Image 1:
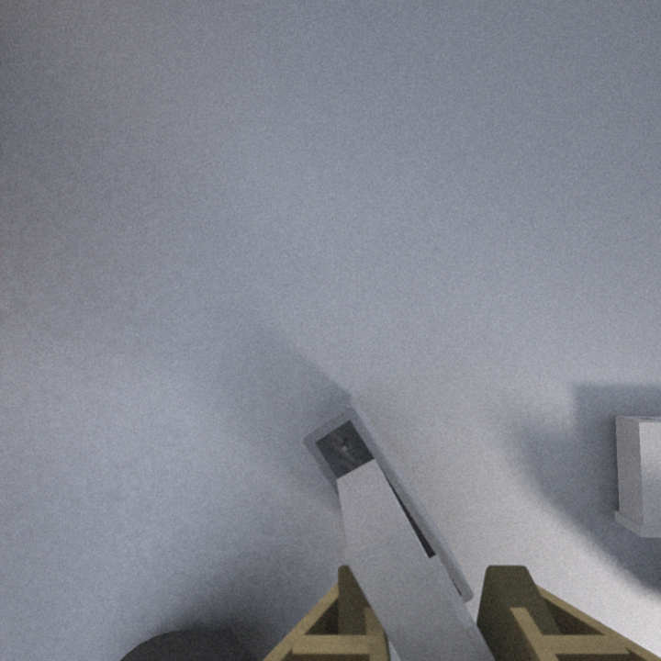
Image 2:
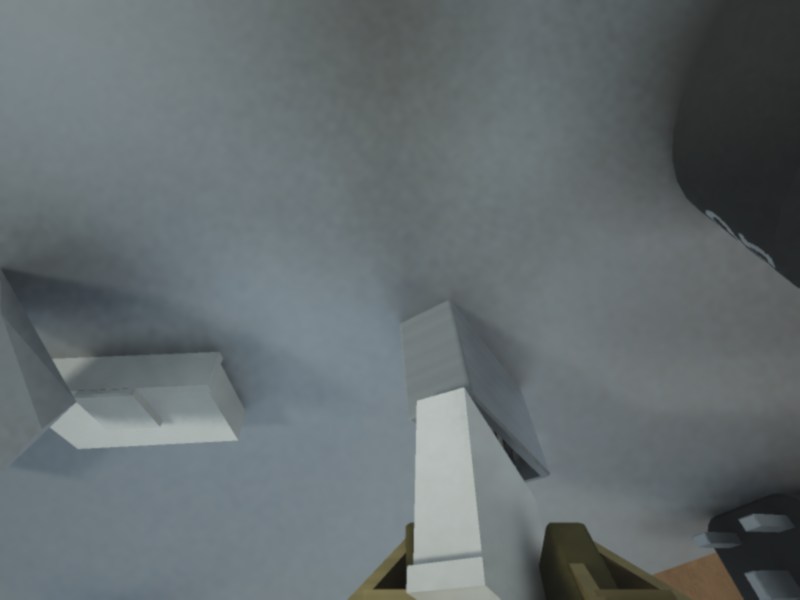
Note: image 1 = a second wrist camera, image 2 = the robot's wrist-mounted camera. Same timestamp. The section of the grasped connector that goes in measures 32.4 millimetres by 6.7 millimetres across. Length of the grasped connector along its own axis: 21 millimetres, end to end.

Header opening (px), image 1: [386, 516]
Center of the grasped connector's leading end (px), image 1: [404, 557]
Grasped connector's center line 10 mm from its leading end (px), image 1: [422, 604]
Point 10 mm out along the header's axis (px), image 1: [392, 546]
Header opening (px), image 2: [489, 452]
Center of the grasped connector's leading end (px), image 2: [483, 454]
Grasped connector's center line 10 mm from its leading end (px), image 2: [493, 525]
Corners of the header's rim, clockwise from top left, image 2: [422, 420], [466, 404], [540, 476], [506, 485]
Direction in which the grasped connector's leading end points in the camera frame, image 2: [0.06, -0.61, 0.79]
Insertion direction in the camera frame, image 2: [-0.06, -0.69, 0.73]
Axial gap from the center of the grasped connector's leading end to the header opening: 2.5 mm
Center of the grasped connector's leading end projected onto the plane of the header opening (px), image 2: [480, 438]
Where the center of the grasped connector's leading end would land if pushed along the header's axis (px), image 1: [402, 549]
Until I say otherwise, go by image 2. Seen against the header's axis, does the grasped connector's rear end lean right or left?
Left
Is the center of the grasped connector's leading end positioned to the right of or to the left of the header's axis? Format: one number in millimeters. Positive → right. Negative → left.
-1.0
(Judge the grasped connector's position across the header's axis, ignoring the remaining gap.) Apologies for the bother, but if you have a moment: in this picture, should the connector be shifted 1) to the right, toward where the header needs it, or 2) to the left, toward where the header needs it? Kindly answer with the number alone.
1
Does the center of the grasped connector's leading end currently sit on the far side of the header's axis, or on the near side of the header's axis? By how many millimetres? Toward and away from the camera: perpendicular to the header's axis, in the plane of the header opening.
5.6 mm to the near side
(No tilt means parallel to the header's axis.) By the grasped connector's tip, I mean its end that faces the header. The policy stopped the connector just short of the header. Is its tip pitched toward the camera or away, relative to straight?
Its tip is pitched away from the camera.
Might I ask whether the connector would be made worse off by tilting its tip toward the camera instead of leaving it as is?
No
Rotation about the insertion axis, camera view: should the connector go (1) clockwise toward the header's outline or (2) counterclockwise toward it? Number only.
2
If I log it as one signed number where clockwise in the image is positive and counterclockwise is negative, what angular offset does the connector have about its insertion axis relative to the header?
5°
